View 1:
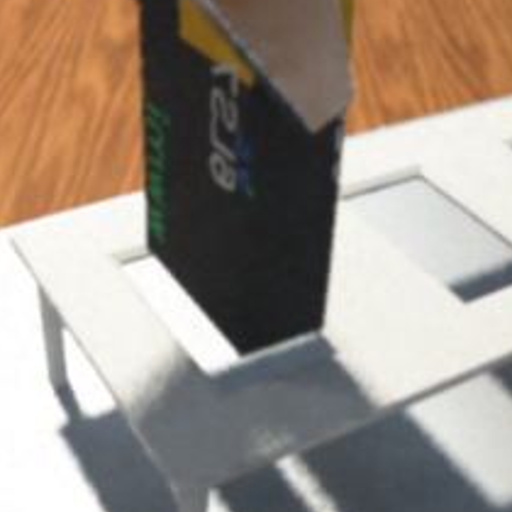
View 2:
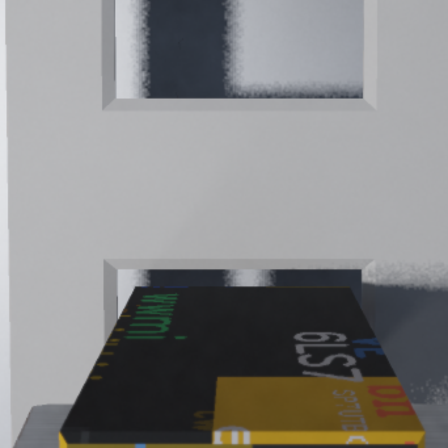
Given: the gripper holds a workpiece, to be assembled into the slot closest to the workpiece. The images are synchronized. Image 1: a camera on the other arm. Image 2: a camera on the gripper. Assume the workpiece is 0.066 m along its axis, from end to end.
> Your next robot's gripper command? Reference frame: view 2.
It's lined up and straight, so guide it straight in.
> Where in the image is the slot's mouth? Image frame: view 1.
[223, 299]
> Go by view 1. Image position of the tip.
[230, 290]
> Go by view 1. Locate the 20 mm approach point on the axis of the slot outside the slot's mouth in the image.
[226, 204]
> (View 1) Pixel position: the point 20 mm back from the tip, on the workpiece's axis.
[233, 193]
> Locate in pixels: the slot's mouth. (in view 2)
[239, 337]
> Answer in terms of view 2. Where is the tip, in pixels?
[242, 334]
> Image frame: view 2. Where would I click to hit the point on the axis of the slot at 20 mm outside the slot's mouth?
[239, 374]
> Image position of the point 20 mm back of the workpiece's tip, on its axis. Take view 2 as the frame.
[242, 371]
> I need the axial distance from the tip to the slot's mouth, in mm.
2 mm
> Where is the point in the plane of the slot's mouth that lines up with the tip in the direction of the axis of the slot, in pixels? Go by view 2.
[242, 331]
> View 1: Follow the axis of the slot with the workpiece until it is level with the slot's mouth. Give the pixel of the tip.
[230, 299]
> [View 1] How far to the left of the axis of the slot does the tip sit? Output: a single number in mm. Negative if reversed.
-1
